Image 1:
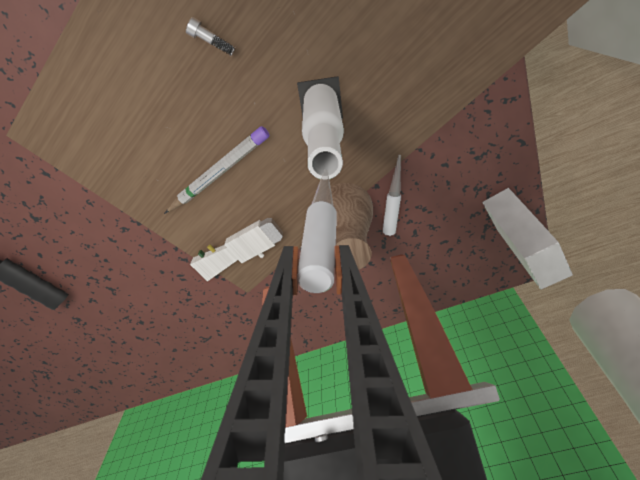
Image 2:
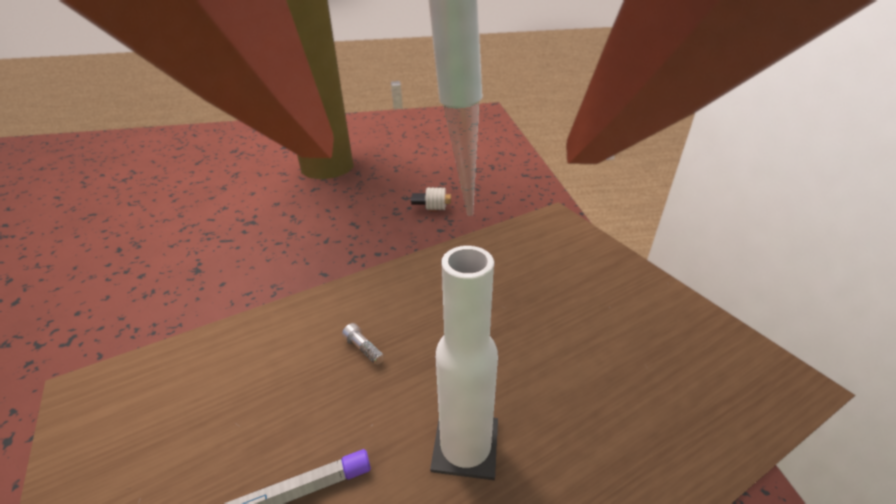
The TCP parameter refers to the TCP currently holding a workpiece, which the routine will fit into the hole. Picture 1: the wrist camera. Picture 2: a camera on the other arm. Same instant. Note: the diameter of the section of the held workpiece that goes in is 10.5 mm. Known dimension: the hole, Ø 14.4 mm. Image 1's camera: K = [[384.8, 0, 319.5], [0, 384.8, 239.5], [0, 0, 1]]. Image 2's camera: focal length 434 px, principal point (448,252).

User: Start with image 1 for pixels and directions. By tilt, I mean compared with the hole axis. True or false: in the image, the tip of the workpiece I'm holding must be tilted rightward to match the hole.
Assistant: False
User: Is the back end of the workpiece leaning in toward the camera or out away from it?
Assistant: away
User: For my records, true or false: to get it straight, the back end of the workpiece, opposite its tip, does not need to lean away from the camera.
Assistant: True
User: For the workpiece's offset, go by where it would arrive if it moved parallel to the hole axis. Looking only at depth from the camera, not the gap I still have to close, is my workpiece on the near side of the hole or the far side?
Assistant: It's on the near side.
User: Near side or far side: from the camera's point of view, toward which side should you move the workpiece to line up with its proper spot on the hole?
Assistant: Far side
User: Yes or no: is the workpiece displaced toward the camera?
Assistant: Yes
